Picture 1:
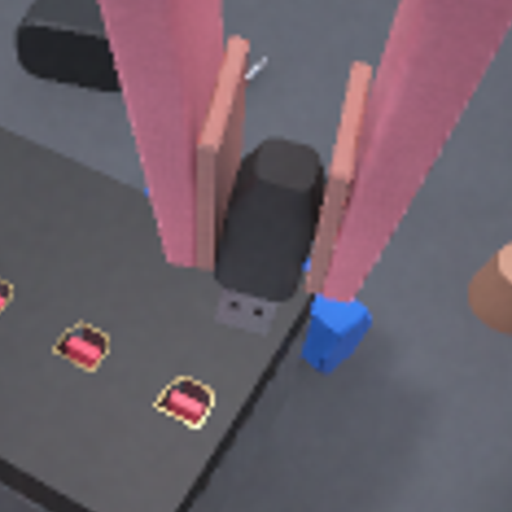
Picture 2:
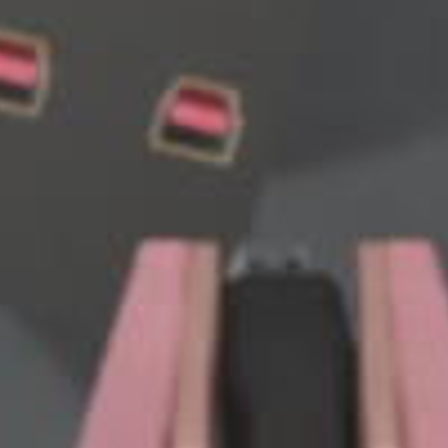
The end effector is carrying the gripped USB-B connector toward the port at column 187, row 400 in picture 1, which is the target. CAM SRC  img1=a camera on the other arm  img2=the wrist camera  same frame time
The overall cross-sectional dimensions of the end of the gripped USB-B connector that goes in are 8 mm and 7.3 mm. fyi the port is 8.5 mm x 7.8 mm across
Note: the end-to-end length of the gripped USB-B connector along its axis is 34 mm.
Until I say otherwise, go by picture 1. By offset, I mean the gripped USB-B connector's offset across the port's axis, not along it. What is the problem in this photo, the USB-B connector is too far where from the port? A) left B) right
B
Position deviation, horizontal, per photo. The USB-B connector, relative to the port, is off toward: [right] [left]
Right
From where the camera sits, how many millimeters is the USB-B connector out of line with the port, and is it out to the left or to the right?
7.1 mm, to the right
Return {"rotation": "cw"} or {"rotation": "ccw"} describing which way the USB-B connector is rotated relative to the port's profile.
{"rotation": "ccw"}
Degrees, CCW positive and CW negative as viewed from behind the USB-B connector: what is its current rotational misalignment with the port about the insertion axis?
15°
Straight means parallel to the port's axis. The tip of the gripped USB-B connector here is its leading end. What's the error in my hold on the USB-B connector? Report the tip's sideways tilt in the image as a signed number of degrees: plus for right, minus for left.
-3°
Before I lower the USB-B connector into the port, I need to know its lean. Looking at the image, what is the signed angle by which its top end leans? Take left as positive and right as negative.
-3°
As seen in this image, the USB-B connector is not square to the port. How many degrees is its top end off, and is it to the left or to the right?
3 degrees, to the right
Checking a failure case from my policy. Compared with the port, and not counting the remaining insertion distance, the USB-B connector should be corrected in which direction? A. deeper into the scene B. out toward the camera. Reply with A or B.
A
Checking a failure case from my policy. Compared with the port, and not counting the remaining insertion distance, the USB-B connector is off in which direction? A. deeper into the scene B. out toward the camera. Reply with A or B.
B
